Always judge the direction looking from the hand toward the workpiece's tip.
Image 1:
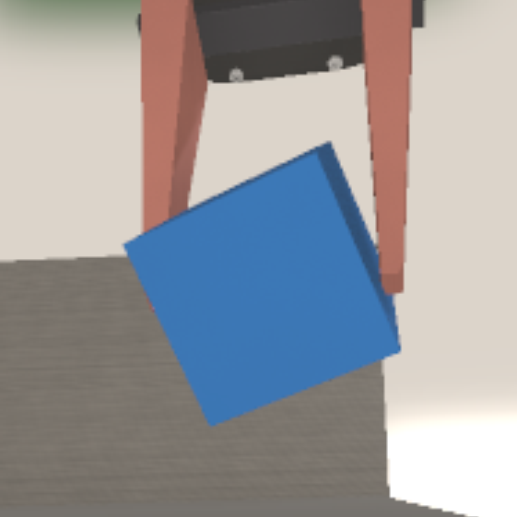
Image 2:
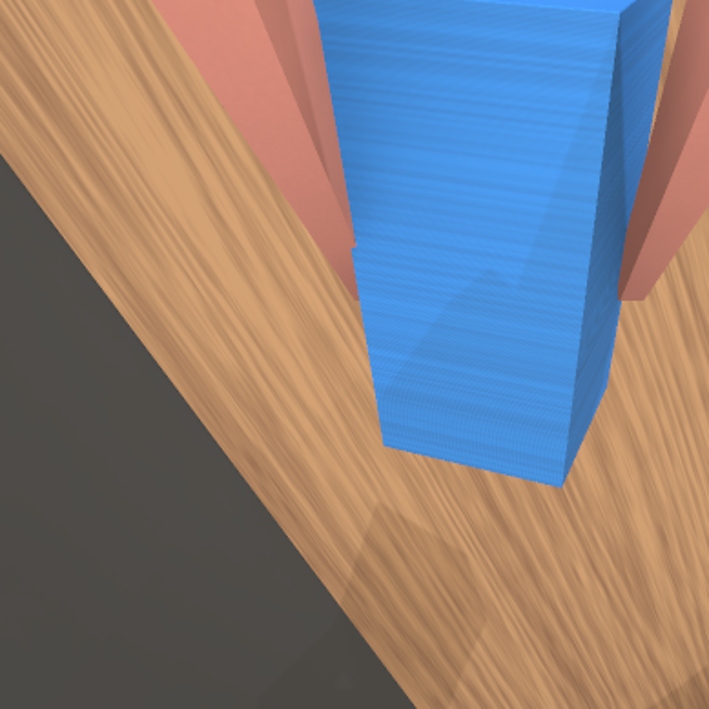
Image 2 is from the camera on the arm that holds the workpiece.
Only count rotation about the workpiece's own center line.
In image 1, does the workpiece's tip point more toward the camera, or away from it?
Toward
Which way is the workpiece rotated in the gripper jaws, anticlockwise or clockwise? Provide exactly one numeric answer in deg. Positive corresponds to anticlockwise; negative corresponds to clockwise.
-19
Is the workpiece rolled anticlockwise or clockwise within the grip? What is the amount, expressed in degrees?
19° clockwise
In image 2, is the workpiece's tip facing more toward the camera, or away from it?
Away
